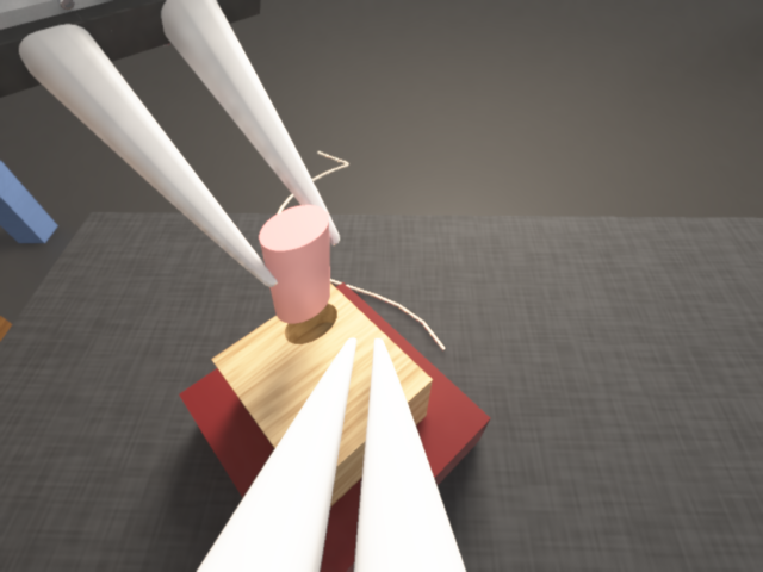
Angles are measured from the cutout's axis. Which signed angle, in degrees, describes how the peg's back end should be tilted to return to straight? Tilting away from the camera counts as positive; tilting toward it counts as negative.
+5°
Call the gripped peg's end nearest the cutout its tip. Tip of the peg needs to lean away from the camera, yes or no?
No
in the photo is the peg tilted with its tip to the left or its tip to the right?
left
